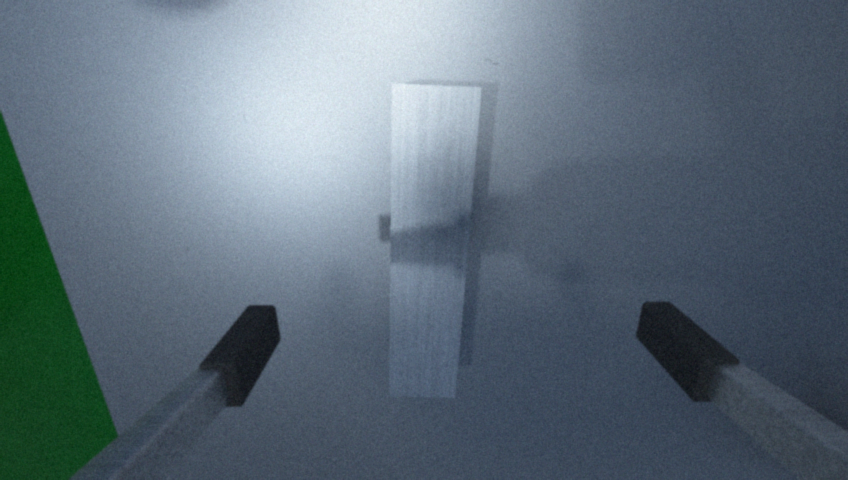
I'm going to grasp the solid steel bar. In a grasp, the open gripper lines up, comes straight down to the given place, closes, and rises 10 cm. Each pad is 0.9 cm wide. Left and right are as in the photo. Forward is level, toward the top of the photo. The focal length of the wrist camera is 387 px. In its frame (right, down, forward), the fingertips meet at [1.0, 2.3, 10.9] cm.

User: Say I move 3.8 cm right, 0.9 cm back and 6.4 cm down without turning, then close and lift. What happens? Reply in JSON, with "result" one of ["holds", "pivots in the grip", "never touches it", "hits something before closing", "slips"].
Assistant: {"result": "hits something before closing"}

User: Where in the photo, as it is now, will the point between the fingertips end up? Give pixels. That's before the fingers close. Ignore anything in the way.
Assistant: [529, 258]

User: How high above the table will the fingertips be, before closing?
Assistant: 1.5 cm

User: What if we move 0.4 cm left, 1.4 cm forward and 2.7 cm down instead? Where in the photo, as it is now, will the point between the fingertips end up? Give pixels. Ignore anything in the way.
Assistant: [440, 240]

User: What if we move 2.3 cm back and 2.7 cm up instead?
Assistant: [466, 468]
